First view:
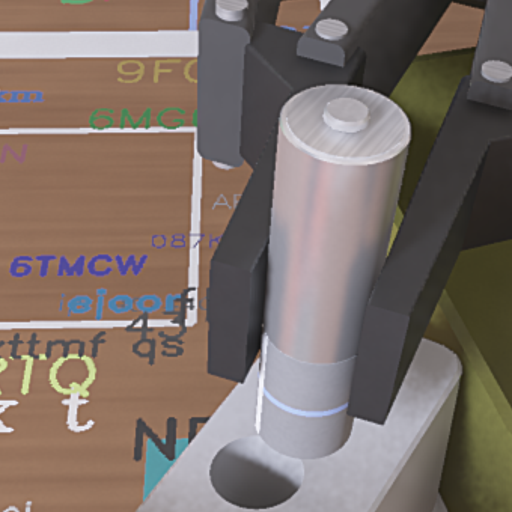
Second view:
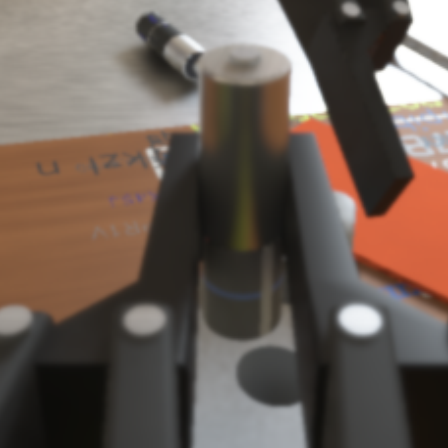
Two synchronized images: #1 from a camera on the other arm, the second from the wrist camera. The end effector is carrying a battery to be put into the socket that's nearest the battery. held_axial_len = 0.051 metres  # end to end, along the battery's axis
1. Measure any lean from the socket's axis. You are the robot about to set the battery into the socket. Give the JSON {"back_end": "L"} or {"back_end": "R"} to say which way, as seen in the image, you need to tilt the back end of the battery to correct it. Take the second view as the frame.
{"back_end": "R"}

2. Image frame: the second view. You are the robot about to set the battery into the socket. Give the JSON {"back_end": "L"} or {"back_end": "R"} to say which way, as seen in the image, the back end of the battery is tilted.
{"back_end": "L"}

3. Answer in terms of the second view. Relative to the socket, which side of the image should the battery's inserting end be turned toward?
Left

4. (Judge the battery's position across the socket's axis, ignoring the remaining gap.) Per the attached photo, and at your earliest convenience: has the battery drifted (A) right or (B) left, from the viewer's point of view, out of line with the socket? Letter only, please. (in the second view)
B

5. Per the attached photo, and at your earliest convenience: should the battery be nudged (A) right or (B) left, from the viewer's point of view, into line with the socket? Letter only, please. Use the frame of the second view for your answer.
A
